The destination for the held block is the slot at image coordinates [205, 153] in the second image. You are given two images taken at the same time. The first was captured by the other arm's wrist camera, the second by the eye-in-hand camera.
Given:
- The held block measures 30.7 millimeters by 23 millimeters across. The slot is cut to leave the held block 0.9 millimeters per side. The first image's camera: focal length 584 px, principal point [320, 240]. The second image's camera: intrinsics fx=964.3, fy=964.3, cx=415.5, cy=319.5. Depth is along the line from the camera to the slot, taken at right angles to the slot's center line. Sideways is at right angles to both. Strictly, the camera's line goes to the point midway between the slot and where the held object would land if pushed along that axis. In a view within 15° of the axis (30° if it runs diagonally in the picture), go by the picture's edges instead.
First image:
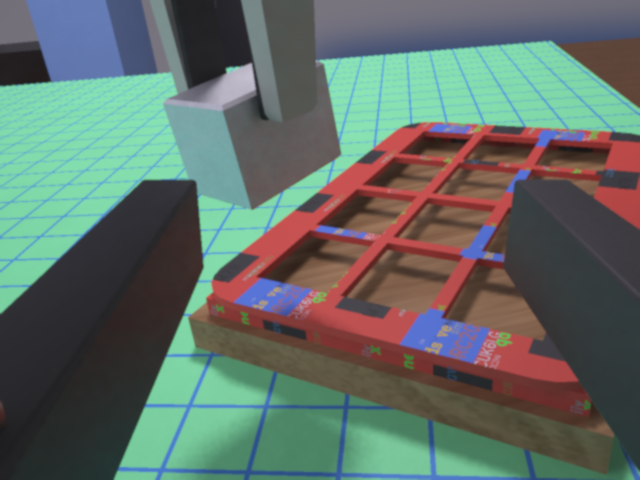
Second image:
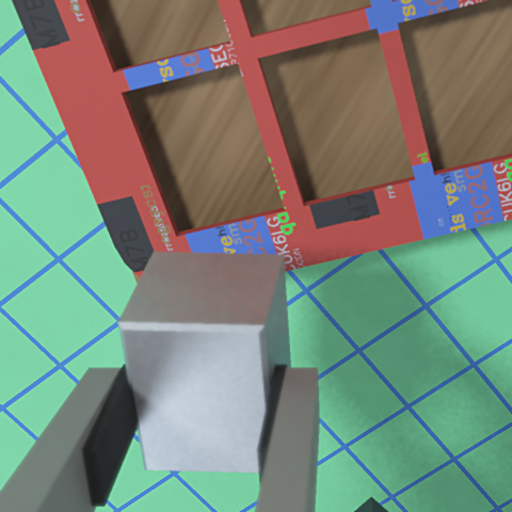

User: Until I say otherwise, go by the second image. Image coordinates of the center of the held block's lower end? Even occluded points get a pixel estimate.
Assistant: [227, 323]

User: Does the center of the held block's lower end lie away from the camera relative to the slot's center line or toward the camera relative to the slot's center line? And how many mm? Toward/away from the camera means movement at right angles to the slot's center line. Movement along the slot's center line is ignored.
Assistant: 15 mm away

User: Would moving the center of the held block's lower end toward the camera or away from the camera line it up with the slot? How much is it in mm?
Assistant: 15 mm toward

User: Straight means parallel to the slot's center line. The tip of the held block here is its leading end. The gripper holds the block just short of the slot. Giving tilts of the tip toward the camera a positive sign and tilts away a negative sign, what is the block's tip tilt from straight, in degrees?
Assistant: +6.0°

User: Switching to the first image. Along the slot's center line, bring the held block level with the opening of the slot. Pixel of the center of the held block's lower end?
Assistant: [287, 297]

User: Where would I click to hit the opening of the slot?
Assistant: [317, 258]

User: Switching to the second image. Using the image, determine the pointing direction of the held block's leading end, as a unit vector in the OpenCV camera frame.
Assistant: [0.02, -0.54, 0.84]

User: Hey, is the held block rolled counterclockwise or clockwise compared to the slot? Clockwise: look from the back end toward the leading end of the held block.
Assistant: Clockwise

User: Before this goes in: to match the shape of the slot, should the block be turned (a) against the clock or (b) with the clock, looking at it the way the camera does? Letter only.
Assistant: a

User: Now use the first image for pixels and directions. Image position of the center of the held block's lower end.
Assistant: [268, 176]

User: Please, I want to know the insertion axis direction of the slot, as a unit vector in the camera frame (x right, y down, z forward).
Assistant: [0.10, 0.88, 0.46]

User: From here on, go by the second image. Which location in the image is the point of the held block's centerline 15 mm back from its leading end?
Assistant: [211, 370]

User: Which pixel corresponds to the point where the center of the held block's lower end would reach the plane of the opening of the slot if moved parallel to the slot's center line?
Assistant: [252, 246]

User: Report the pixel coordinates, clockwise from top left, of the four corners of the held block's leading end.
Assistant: [160, 253], [280, 256], [289, 387], [179, 384]

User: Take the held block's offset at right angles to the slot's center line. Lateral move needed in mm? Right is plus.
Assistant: -16 mm

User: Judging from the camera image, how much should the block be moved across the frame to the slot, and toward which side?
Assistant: 16 mm toward the left

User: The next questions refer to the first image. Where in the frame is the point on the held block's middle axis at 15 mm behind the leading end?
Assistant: [253, 119]

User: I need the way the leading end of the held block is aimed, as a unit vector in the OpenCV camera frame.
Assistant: [0.20, 0.85, 0.49]

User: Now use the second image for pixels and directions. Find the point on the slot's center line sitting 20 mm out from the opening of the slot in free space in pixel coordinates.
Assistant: [188, 185]

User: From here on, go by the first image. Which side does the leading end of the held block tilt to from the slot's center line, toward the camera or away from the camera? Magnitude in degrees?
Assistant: 1.8° away

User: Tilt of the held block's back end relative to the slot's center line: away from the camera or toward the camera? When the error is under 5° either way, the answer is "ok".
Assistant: ok
